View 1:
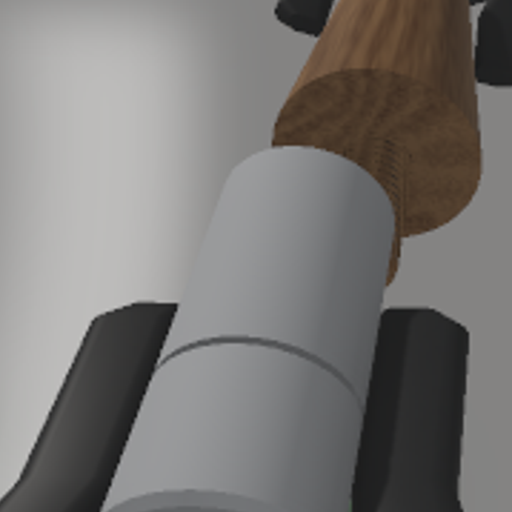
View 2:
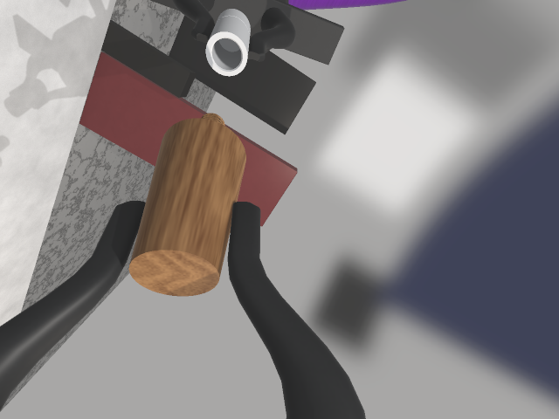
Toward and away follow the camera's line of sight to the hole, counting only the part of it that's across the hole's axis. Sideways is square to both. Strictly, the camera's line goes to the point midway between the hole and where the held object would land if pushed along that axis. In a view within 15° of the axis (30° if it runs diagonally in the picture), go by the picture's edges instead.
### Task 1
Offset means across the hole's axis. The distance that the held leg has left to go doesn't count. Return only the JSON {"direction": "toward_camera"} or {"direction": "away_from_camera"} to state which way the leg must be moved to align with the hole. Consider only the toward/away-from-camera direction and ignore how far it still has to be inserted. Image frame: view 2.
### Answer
{"direction": "toward_camera"}
